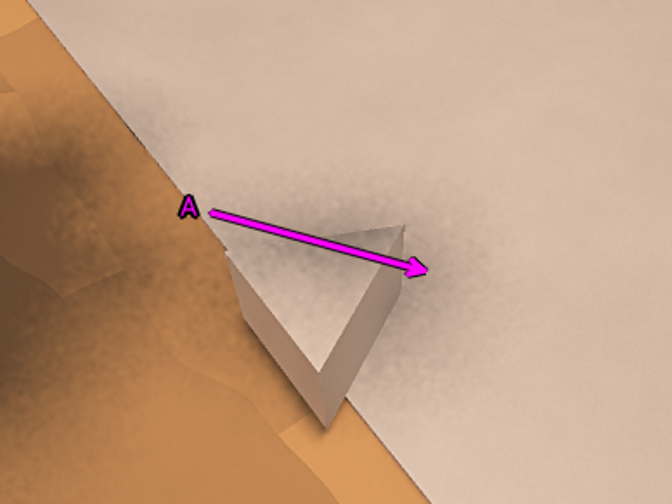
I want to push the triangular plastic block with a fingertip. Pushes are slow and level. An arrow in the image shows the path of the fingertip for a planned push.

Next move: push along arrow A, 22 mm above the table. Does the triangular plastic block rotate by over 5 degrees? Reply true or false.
true
